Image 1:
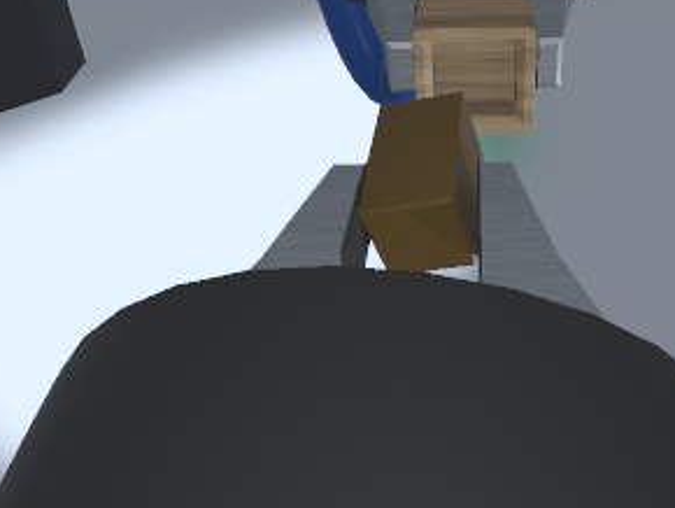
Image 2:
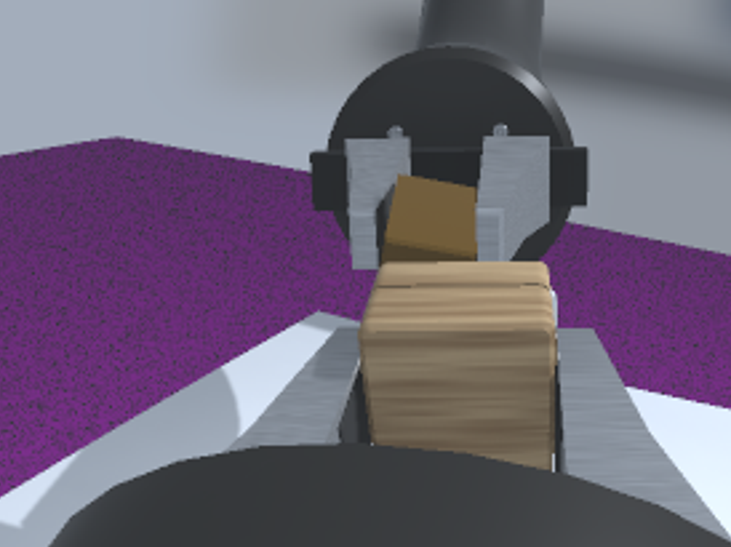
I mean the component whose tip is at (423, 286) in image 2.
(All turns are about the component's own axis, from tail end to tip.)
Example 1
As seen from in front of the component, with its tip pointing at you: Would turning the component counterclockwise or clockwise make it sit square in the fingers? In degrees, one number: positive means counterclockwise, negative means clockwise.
13.1
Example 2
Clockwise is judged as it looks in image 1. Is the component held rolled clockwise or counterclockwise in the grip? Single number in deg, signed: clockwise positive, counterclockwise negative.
-13.1
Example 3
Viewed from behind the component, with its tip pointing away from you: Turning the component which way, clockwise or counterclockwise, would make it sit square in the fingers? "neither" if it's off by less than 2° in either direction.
clockwise
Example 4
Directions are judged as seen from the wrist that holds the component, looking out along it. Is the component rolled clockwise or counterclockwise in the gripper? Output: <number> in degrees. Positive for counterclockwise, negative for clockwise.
13.1
